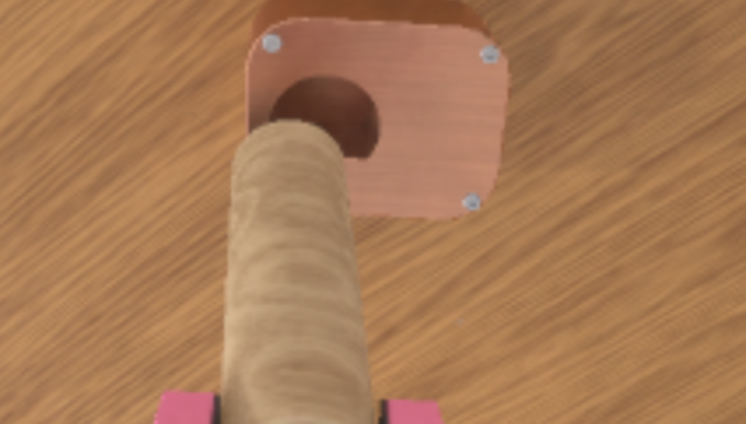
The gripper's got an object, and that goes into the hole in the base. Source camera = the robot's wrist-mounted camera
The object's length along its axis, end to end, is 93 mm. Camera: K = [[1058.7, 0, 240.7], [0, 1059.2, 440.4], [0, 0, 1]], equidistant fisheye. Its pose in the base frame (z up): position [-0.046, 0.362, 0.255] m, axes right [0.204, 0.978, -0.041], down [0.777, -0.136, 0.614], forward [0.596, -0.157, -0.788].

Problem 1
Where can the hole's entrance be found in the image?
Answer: (324, 127)
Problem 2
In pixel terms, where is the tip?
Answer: (288, 168)
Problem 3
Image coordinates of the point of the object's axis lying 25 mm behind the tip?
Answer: (290, 229)
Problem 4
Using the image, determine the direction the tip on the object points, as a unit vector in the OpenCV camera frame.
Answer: [0.02, -0.69, 0.72]
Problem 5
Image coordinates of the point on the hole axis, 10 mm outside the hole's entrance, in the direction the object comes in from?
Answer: (326, 144)
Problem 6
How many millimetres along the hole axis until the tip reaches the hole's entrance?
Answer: 7.7 mm
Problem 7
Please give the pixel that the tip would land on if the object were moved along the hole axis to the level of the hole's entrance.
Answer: (288, 154)
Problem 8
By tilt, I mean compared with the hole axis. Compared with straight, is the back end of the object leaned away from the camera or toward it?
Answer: Away from the camera
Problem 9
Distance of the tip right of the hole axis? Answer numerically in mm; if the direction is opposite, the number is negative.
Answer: -8.2
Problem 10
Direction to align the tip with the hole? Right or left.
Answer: right
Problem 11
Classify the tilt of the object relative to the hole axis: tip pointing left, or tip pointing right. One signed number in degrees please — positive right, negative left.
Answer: -1
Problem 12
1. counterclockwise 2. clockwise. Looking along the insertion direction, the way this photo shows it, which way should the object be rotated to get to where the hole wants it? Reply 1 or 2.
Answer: 1
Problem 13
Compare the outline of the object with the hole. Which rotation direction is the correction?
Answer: Counterclockwise
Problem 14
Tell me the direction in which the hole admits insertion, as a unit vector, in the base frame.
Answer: [0.00, 0.00, -1.00]
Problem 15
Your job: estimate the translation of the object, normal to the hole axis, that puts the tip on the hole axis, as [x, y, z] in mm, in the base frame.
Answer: [-5.1, 9.0, 0.0]
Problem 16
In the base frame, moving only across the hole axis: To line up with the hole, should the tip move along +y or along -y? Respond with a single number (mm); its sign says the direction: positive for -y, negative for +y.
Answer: -9.0
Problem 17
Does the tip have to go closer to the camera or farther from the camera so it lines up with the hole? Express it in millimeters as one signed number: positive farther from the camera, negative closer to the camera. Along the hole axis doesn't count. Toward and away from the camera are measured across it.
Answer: -6.3
